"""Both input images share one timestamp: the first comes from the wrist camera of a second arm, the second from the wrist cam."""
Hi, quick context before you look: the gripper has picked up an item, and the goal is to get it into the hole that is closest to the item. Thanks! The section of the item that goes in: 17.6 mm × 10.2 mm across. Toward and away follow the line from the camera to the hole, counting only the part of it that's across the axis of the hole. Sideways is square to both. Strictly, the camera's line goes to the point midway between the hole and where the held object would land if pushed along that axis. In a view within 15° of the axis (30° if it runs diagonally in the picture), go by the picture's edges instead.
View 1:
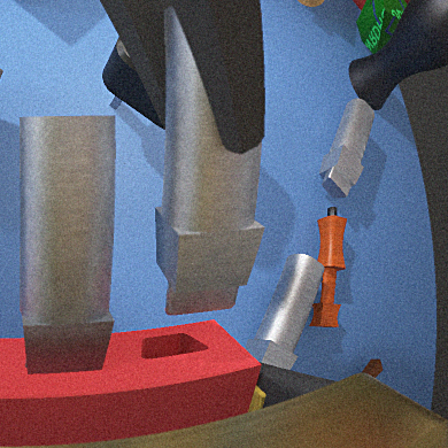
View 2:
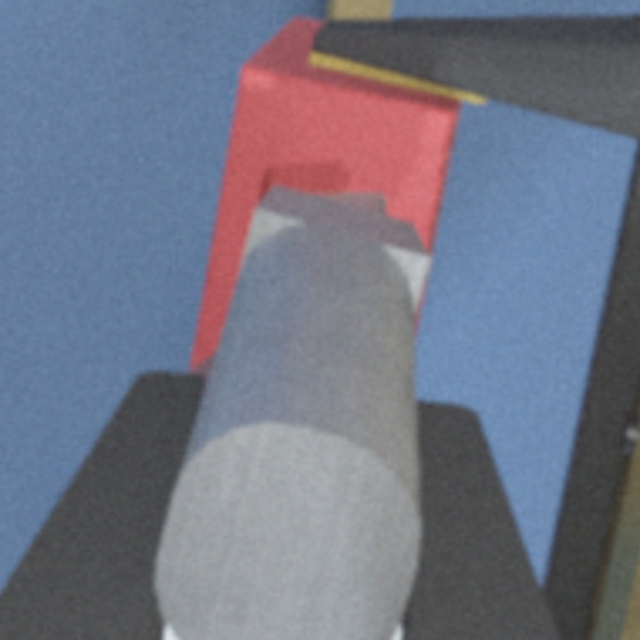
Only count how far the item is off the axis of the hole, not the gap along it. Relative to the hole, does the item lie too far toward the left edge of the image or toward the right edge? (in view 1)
It lies too far toward the right edge.
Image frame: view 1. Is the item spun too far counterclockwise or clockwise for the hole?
Clockwise
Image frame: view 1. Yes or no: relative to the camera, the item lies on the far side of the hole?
No
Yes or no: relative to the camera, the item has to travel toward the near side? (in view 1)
No
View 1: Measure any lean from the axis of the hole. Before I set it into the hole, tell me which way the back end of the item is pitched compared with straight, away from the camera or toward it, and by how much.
Toward the camera by 6°
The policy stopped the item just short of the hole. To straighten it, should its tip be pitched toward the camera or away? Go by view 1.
Its tip should be pitched toward the camera.
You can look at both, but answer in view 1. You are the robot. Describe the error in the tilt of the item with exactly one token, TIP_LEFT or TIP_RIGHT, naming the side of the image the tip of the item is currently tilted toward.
TIP_LEFT
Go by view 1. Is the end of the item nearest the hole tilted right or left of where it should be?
left
